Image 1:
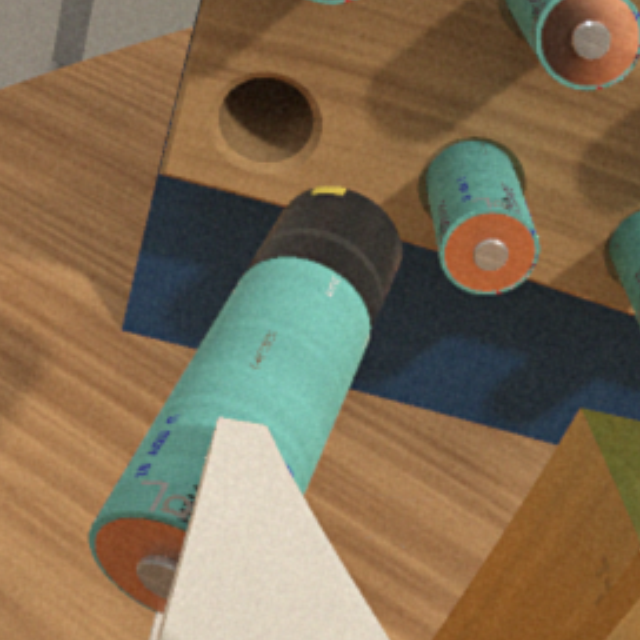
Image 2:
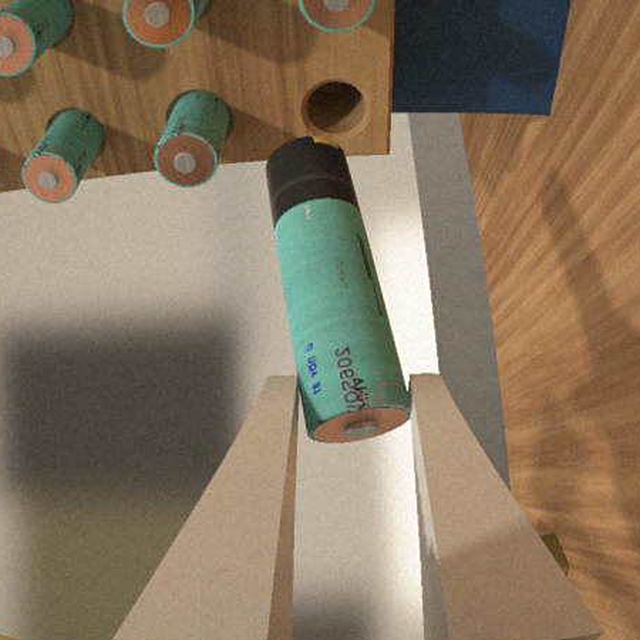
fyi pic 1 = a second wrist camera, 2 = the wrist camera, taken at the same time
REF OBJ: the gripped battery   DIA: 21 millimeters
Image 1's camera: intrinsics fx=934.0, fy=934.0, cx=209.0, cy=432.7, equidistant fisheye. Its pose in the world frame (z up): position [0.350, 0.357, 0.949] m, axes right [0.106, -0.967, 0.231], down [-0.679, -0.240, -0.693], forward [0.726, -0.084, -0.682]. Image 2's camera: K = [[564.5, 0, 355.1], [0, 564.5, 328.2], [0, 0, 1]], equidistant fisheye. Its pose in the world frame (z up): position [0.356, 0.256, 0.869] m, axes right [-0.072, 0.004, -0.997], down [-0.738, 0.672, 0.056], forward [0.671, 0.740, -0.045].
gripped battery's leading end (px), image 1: [339, 240]
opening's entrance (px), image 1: [265, 124]
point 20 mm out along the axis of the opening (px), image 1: [259, 163]
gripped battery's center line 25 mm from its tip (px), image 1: [293, 332]
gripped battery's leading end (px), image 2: [305, 165]
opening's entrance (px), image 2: [336, 110]
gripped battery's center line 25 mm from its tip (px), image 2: [321, 241]
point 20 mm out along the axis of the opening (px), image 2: [339, 136]
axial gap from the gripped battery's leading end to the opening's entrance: 60 mm
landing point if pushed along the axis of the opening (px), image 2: [305, 77]
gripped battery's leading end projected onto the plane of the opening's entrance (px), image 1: [336, 101]

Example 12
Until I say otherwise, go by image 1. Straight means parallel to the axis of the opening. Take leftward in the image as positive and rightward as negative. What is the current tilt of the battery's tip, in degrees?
-16°

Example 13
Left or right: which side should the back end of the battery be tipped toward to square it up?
Right

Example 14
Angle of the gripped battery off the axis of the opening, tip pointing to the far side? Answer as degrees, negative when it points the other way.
-4

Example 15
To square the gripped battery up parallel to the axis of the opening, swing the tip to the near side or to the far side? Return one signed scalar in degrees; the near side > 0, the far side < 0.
-4

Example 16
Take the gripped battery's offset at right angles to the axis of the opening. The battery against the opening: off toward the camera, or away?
toward the camera

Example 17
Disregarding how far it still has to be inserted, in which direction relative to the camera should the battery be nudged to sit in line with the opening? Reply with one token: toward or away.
away

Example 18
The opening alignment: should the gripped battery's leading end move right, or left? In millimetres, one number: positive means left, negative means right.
15

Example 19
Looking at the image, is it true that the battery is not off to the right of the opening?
No
